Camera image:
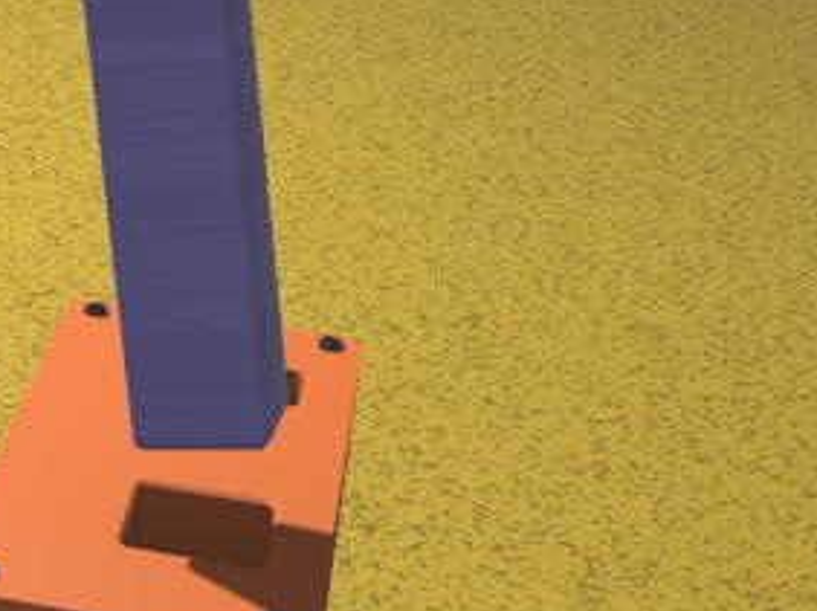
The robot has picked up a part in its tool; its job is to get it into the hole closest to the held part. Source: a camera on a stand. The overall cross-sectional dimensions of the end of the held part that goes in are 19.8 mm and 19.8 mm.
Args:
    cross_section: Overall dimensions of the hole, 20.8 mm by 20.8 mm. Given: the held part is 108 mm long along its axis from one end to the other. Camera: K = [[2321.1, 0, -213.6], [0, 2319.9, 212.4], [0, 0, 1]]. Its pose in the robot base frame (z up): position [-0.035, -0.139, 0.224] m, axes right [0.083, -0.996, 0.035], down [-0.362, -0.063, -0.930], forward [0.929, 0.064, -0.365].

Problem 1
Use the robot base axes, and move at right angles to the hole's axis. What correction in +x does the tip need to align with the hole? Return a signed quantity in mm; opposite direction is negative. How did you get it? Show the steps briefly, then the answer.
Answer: Move right ≈ -0.3 mm, along [-0.14, -0.99, 0.00]
Move away from the camera ≈ 0.0 mm, along [0.99, -0.14, 0.00]
x: -0.3 × -0.14 + 0.0 × 0.99 = 0.0 mm
Answer: 0.0
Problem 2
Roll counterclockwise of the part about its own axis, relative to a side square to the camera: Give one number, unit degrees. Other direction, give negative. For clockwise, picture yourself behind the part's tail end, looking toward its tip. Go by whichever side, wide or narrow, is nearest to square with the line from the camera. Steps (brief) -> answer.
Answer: Across its tip, its midline runs from [154, 430] to [272, 428]
Square to the camera, that would run from [153, 434] to [272, 424]
So it's rolled about 13° clockwise
Answer: -13
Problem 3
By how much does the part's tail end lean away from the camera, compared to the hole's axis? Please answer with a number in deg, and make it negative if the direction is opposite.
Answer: 6
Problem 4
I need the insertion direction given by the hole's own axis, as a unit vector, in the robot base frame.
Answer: [0.00, 0.00, -1.00]
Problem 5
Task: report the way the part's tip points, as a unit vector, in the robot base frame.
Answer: [-0.13, -0.19, -0.97]
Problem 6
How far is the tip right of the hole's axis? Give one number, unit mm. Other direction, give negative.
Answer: 0.3
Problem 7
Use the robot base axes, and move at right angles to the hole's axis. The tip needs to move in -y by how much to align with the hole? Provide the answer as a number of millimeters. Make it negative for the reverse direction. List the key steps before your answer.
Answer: Move right ≈ -0.3 mm, along [-0.14, -0.99, 0.00]
Move away from the camera ≈ 0.0 mm, along [0.99, -0.14, 0.00]
y: -0.3 × -0.99 + 0.0 × -0.14 = 0.3 mm
Answer: -0.3
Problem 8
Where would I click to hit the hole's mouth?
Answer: [199, 522]
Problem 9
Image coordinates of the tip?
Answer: [212, 429]
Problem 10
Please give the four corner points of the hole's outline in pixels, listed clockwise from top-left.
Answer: [140, 480], [277, 503], [263, 568], [119, 543]
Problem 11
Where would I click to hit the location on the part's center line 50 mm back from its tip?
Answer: [177, 97]
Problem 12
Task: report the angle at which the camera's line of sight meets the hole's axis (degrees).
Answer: 62 degrees
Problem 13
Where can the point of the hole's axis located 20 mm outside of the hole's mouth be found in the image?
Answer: [213, 402]
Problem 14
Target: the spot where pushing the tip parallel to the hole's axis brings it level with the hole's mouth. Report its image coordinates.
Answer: [202, 523]
